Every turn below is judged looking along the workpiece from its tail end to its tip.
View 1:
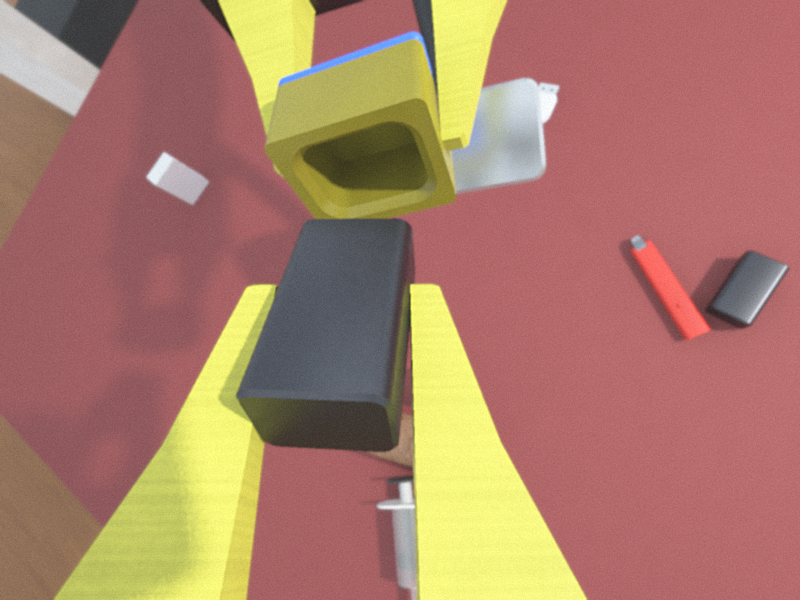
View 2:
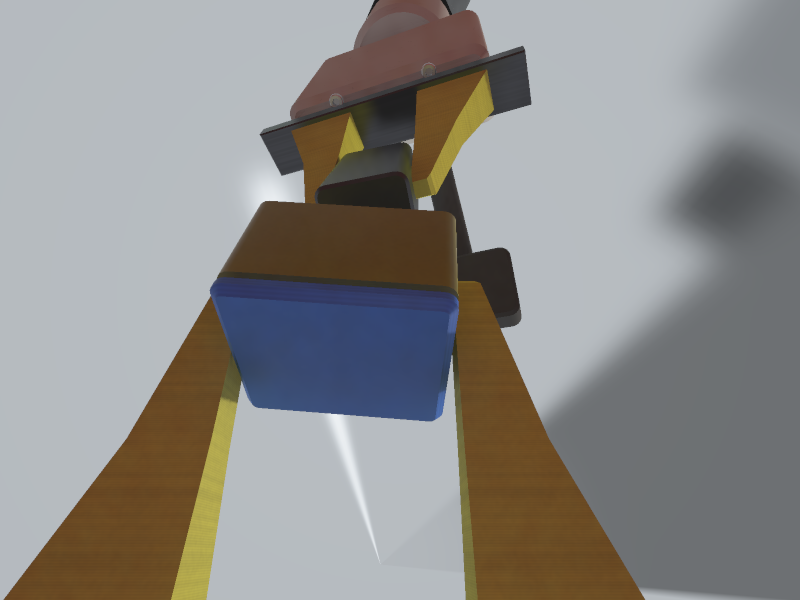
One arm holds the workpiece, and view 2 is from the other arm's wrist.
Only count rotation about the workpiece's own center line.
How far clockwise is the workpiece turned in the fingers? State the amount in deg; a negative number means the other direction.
-4.8

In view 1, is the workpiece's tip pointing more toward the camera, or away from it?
away

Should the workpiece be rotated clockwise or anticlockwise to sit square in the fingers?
clockwise
